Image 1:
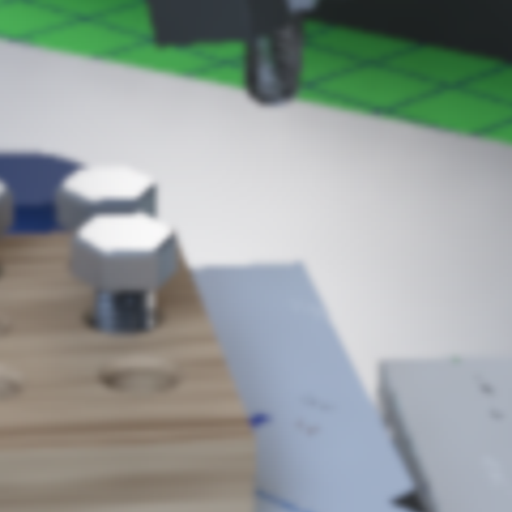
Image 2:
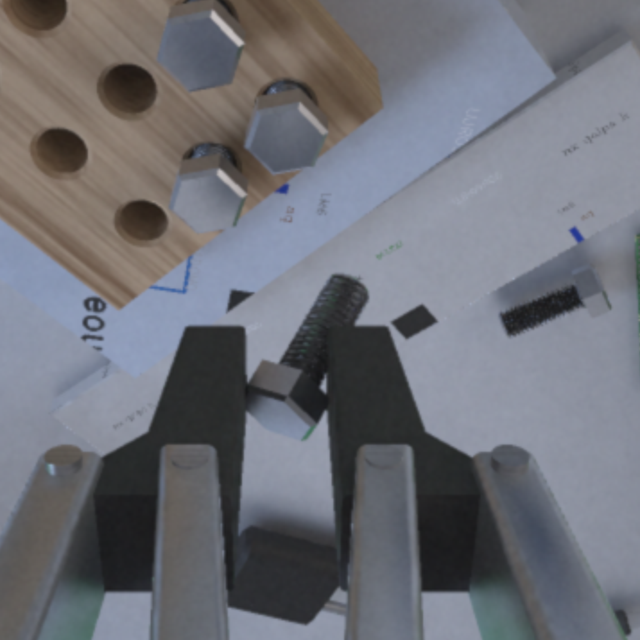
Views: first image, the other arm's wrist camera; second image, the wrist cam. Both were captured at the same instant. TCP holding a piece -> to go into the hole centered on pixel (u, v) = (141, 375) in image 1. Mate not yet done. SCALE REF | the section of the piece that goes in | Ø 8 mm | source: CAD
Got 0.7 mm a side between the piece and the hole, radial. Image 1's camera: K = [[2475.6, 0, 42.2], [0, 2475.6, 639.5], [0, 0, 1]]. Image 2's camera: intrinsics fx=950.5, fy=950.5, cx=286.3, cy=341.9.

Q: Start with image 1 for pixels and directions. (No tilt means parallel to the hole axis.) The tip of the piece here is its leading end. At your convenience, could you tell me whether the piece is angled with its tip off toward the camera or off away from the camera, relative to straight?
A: Away
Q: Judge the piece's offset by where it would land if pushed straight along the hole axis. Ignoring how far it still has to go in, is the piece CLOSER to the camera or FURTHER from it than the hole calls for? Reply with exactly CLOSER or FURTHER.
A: FURTHER
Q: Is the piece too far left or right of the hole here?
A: right
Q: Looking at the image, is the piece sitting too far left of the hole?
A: No
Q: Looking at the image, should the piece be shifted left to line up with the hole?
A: Yes
